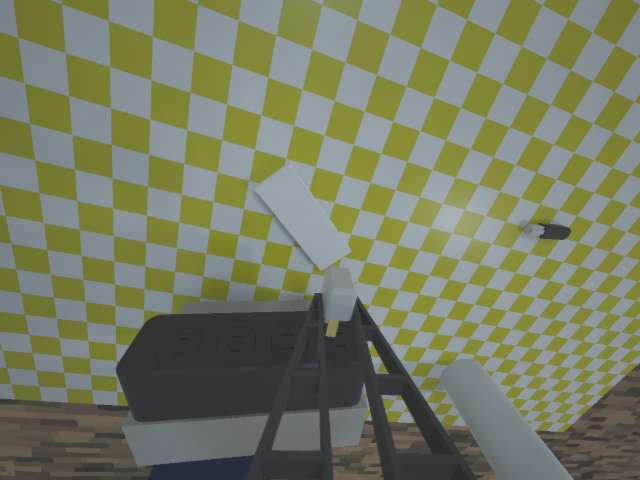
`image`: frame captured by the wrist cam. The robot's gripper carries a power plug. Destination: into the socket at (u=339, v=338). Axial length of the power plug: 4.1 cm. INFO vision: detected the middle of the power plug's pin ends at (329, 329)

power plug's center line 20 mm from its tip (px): (334, 305)
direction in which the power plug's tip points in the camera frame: [-0.15, 0.89, 0.42]
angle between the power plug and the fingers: 90.4 deg
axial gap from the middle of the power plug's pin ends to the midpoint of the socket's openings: 18 mm
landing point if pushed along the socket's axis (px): (327, 348)
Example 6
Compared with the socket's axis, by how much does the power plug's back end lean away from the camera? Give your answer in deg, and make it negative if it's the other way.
1.2
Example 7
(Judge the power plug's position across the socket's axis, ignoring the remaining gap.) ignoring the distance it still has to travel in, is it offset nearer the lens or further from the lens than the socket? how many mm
nearer the lens, 11 mm
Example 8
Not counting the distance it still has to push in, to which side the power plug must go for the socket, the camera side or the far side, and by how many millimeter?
To the far side, 11 mm.
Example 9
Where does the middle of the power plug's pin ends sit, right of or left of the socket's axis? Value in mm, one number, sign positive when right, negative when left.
-8
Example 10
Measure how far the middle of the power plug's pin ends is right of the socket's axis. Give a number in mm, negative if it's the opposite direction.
-8
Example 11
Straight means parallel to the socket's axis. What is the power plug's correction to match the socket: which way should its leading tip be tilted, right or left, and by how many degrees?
Right, 4.6 degrees
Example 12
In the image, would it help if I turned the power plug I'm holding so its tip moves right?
Yes
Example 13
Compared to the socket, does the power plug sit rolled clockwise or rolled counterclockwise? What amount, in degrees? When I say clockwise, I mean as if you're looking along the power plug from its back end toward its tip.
6.0 deg clockwise
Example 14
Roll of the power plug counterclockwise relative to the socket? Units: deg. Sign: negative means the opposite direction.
-6.0
